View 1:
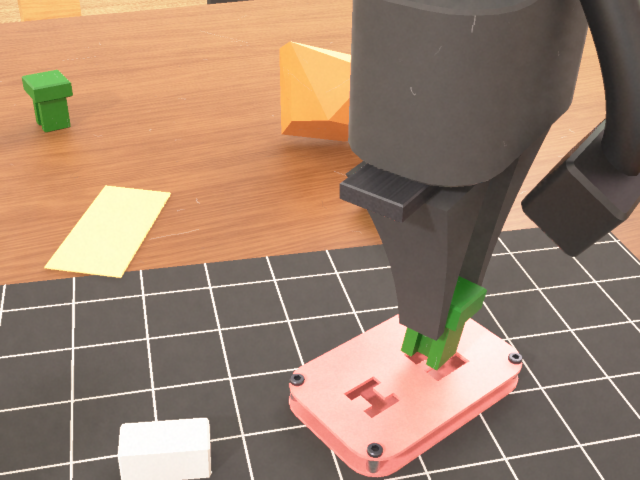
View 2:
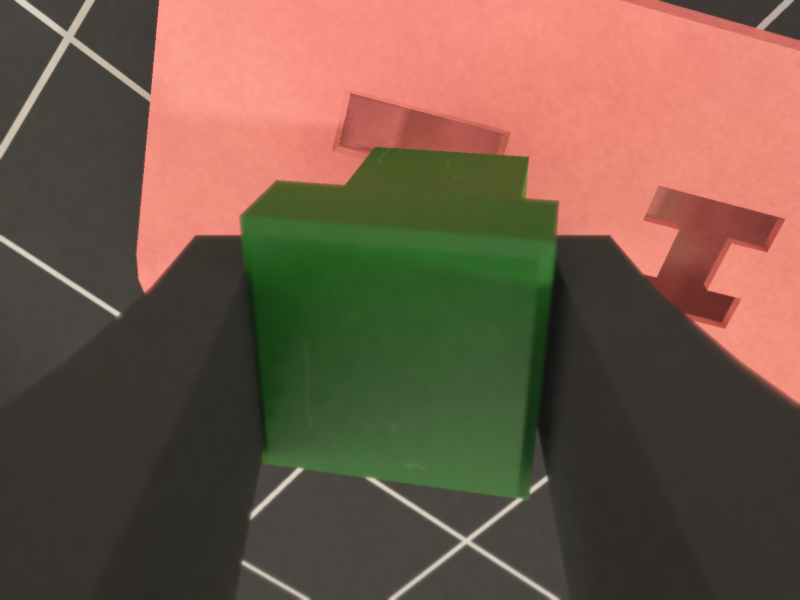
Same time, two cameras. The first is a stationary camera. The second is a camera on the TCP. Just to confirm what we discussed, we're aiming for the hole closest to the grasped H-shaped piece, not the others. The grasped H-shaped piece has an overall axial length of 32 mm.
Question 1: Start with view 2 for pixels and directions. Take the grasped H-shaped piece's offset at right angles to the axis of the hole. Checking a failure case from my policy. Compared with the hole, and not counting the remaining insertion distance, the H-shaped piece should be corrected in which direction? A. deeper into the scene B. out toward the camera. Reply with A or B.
B
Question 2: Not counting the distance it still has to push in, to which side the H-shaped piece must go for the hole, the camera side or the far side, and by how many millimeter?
To the camera side, 2 mm.
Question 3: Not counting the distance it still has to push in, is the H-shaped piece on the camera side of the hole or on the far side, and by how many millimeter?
On the far side, 2 mm.
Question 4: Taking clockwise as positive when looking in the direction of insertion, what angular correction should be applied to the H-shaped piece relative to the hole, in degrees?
14°
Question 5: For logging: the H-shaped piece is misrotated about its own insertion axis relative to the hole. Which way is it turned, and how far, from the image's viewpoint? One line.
counterclockwise 14 degrees
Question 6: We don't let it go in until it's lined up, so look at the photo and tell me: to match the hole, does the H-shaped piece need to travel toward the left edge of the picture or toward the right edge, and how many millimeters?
Toward the left edge, 5 mm
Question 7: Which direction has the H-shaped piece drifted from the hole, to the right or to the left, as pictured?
It has drifted to the right.
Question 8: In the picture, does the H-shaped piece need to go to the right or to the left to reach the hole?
It needs to go to the left.
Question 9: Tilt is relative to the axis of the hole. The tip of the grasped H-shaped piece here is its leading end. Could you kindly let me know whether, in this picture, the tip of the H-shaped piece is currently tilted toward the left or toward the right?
The tip is tilted toward the right.
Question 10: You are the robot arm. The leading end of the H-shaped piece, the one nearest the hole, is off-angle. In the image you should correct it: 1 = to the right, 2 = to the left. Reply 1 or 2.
2
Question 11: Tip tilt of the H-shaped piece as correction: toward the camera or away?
As correction, the tip should be tilted 2° toward the camera.
